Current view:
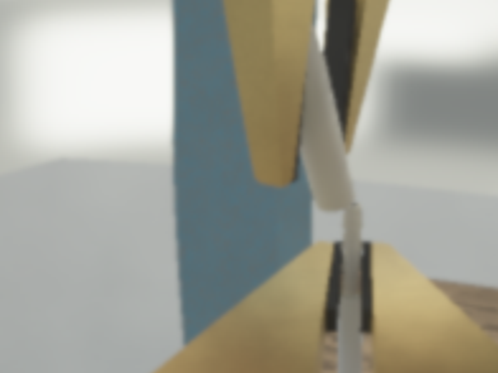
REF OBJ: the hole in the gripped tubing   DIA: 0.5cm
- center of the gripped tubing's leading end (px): (335, 200)
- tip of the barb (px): (352, 204)
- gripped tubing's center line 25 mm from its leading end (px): (309, 96)
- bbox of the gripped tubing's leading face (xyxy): [315, 188, 355, 213]
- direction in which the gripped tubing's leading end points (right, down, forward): [0.19, 0.74, 0.64]
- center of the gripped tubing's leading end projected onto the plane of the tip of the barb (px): (335, 207)
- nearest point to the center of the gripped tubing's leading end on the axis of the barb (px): (352, 197)
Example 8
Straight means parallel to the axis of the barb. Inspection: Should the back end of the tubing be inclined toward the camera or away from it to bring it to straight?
The back end should be inclined 16° away from the camera.
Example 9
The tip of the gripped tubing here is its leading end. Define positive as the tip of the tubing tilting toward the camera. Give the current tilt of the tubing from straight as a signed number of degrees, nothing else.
-16
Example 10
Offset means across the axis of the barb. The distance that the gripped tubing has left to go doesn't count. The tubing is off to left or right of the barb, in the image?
Left
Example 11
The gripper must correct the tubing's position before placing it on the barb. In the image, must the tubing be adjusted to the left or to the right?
To the right
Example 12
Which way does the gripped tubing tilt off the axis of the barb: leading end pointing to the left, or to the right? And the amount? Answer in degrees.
right, 12°
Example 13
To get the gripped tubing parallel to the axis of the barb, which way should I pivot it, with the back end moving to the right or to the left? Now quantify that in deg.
right, 12°
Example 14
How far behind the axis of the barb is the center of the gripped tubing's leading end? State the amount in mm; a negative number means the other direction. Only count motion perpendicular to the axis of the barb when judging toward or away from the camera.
-2
